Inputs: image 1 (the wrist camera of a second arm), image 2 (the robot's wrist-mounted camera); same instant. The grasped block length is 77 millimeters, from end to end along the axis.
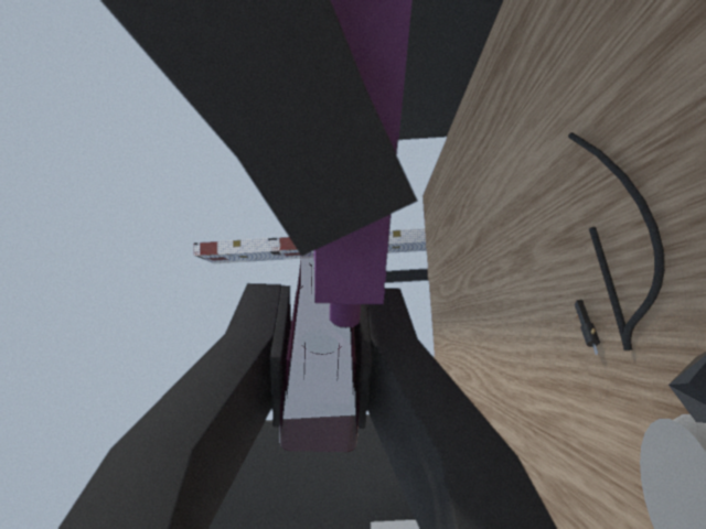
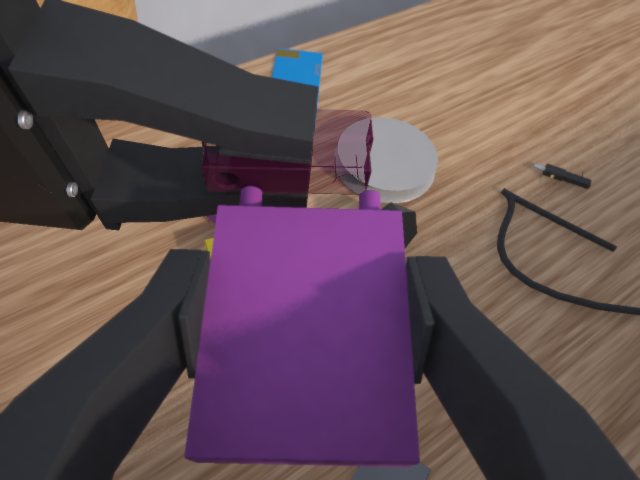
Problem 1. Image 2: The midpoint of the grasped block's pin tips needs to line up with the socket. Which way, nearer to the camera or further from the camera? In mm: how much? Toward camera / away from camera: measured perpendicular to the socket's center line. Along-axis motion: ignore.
4 mm nearer
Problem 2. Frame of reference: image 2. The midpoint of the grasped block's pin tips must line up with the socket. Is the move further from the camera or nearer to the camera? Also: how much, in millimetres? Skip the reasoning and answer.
4 mm nearer
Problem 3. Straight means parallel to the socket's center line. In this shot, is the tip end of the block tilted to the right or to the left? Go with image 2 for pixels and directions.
It's tilted to the right.
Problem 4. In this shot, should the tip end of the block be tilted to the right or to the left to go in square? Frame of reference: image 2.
It should be tilted to the left.
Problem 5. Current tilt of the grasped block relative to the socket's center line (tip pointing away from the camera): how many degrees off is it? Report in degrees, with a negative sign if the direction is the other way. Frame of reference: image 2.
0
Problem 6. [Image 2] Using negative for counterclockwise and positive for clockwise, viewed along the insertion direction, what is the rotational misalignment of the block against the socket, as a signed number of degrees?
-2°
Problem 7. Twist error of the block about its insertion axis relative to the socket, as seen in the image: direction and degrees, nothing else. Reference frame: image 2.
counterclockwise 2°
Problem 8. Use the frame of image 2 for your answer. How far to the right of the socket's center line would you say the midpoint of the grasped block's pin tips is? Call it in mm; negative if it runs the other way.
7
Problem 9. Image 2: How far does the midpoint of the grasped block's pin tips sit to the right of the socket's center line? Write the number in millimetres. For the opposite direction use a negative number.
7
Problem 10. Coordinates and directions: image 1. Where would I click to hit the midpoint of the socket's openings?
(323, 296)
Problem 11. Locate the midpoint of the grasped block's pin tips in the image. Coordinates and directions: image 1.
(340, 278)
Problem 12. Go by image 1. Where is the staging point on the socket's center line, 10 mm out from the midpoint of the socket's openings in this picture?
(325, 258)
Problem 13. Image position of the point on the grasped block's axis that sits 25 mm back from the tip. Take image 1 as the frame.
(345, 182)
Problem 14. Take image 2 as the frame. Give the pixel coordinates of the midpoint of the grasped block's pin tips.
(310, 192)
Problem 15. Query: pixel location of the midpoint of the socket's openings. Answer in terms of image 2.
(287, 182)
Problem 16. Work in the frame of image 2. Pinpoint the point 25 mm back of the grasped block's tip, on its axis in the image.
(308, 265)
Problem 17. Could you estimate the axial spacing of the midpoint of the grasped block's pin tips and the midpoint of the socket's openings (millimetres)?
1
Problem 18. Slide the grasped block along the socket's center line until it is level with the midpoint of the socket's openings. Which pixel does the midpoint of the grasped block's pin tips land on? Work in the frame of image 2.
(310, 189)
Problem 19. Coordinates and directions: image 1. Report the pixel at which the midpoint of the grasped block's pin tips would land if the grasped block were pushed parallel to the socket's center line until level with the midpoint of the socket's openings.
(340, 282)
